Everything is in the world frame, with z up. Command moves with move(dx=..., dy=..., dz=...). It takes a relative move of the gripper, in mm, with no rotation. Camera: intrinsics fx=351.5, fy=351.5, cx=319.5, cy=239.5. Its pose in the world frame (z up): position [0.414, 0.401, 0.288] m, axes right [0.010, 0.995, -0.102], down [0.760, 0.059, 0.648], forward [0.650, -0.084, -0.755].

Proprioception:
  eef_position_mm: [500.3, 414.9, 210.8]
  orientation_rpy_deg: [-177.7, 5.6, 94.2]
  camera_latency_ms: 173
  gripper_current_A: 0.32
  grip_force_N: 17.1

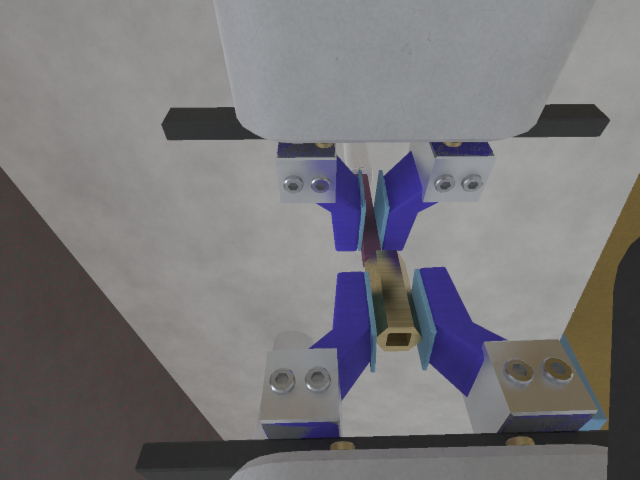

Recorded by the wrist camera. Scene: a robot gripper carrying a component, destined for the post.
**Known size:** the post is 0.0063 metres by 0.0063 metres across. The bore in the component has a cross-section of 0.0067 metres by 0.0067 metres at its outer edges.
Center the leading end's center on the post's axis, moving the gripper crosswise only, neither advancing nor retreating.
move(dx=0.0, dy=-4.2, dz=0.4)
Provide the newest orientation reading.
[-177.7, 5.6, 94.2]
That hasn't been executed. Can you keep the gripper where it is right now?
move(dx=0.0, dy=0.0, dz=0.0)
